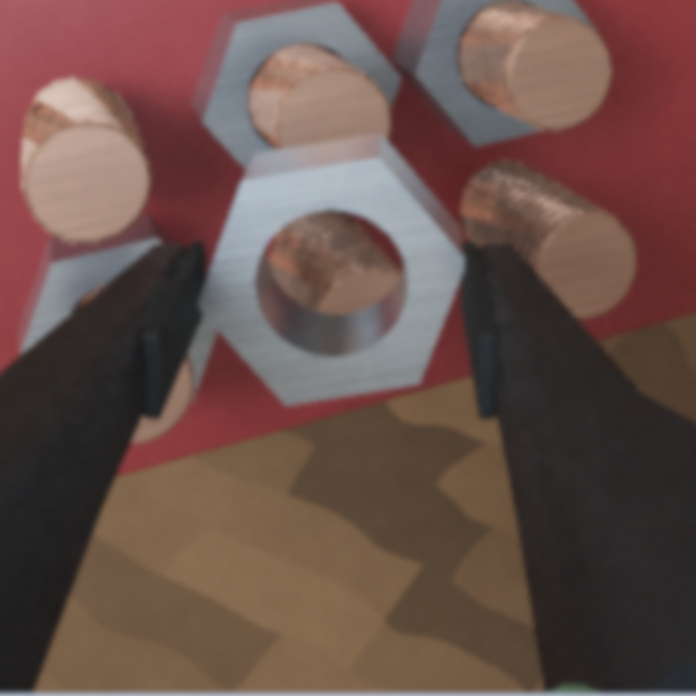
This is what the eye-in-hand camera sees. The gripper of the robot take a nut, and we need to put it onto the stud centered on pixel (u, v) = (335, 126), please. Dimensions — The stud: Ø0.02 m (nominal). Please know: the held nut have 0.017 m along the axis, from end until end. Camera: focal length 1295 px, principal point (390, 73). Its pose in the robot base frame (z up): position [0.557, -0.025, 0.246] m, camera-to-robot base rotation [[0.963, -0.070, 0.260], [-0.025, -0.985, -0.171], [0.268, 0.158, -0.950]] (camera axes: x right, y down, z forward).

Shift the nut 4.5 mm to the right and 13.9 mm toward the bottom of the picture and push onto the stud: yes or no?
No. That move goes the wrong way. Tilt the nut's back end 16 degrees to the right, pivoting on its leading end. Shift the nut 4.5 mm to the right and 13.9 mm toward the top of the picture. Then guide it straight on.

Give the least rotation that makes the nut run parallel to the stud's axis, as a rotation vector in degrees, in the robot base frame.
[1, 16, 0]

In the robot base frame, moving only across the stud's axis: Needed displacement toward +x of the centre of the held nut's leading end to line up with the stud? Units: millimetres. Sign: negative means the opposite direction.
4.9

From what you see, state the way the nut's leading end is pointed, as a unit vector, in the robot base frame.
[0.27, -0.01, -0.96]
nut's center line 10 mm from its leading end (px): (333, 268)
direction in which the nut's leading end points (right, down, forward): [0.00, -0.16, 0.99]
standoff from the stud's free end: 20.0 mm
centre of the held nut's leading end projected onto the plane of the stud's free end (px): (308, 212)
